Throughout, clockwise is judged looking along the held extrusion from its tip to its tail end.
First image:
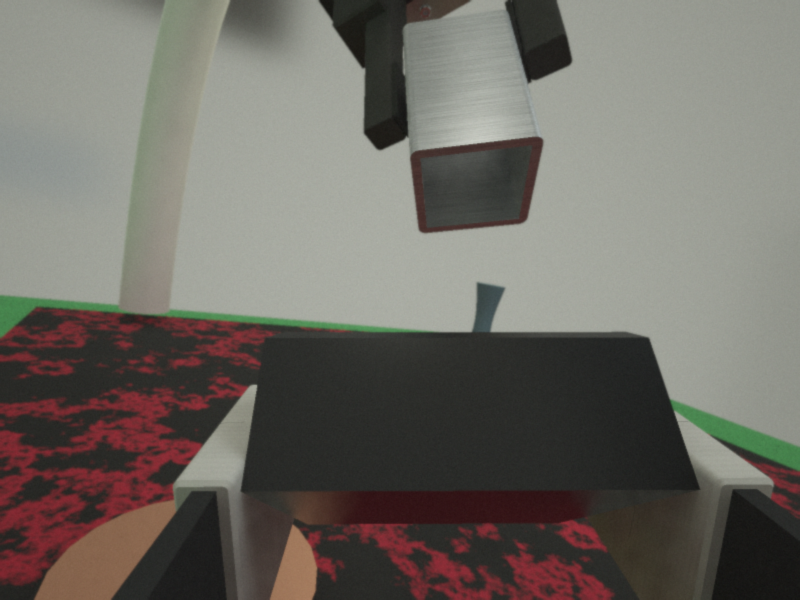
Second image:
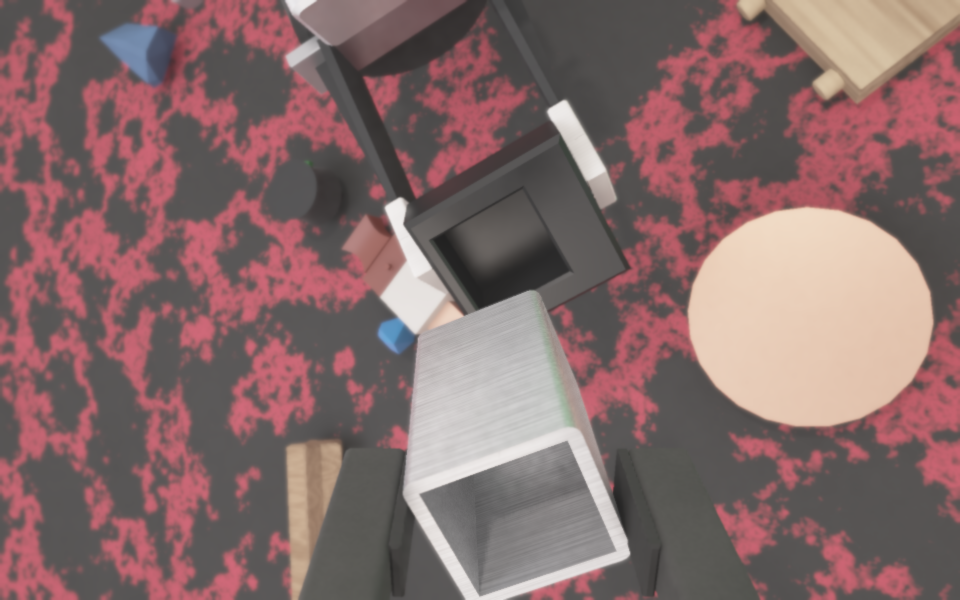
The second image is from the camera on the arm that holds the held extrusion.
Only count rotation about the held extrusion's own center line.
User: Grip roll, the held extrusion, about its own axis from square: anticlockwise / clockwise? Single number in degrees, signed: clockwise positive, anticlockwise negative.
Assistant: 23
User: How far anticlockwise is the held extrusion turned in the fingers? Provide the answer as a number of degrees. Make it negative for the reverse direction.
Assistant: -23
